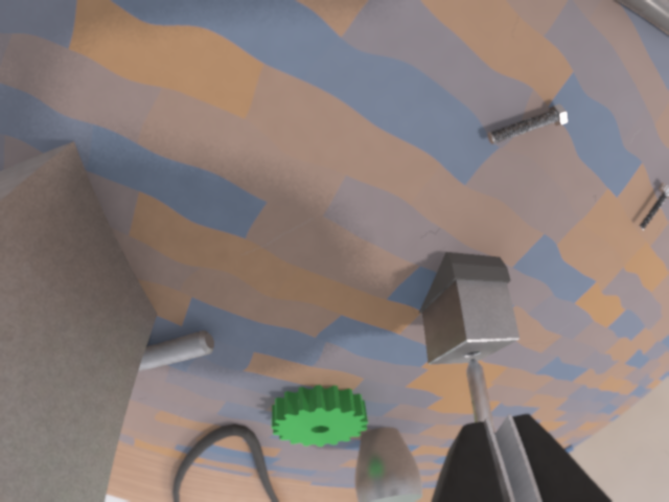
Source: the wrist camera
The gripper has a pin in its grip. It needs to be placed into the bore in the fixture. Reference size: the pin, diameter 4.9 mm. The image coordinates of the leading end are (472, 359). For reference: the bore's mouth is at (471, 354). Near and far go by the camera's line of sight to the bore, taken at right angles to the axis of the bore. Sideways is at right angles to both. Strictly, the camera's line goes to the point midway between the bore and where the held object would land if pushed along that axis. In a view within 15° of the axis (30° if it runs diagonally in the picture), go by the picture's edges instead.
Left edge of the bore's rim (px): (462, 355)
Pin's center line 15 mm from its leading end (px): (482, 411)
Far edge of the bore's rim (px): (471, 356)
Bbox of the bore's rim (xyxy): [462, 351, 480, 356]
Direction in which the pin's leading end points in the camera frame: [-0.05, -0.82, 0.58]
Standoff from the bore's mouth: 1 mm
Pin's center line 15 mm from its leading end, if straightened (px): (479, 412)
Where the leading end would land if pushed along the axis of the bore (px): (471, 354)
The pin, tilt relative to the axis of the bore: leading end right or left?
Left
